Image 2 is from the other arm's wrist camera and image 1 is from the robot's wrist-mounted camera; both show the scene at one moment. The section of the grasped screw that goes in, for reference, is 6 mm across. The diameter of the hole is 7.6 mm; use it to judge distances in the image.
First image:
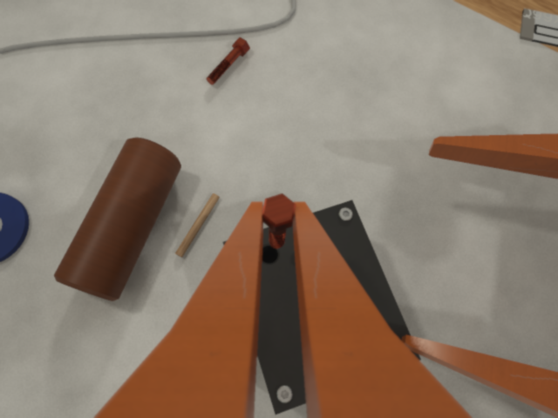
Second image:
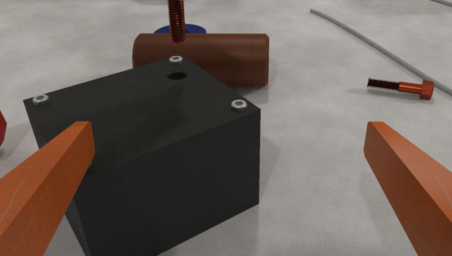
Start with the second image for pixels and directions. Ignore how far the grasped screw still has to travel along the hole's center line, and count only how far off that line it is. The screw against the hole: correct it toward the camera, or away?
away
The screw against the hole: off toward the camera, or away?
toward the camera
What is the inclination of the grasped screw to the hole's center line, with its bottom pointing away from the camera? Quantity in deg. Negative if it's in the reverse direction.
+1
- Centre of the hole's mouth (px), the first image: [268, 254]
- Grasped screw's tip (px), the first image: [276, 241]
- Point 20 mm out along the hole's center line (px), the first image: [268, 242]
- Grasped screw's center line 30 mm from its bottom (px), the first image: [278, 214]
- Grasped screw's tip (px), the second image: [178, 40]
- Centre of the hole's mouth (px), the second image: [177, 74]
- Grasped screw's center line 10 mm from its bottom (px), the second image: [176, 14]
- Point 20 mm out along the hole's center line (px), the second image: [172, 27]
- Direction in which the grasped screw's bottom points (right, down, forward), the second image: [0.00, 0.83, 0.56]
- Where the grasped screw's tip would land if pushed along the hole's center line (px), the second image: [181, 77]
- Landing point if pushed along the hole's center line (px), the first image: [276, 250]
